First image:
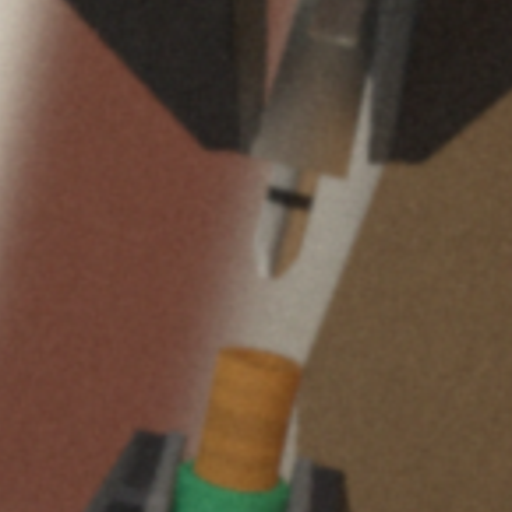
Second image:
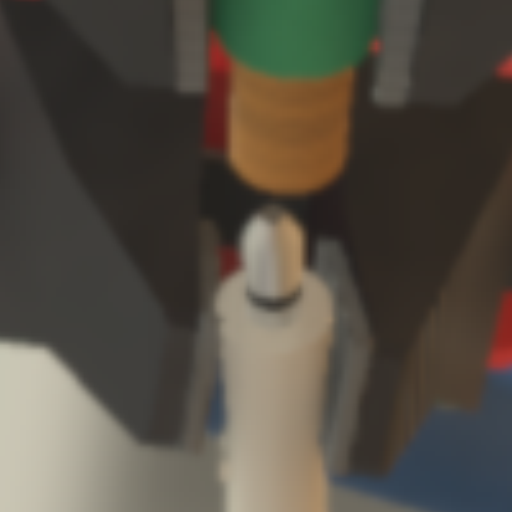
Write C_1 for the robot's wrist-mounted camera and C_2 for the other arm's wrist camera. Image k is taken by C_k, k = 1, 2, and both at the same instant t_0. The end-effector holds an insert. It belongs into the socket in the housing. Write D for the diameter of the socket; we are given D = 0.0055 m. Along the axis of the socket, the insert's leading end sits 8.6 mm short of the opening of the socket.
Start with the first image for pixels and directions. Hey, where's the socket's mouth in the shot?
(260, 358)
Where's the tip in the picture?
(269, 277)
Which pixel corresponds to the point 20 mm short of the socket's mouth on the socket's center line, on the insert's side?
(301, 168)
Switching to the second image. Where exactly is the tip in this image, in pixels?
(272, 215)
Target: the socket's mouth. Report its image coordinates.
(287, 151)
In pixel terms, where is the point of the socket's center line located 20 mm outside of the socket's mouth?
(276, 315)
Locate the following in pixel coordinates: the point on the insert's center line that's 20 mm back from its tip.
(274, 370)
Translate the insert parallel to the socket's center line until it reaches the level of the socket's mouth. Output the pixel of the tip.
(276, 139)
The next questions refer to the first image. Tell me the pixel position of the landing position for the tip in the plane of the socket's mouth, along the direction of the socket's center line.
(251, 359)
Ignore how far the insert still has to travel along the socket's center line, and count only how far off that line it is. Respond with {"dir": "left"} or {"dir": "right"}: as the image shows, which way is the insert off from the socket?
{"dir": "left"}
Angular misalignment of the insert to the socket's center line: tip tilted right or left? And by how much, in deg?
3° left
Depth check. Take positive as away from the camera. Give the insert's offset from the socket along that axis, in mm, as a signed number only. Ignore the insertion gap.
-1.1
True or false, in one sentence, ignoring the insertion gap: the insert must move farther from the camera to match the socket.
True, it must move farther from the camera.
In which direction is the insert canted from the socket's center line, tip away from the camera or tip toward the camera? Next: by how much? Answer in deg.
1° toward
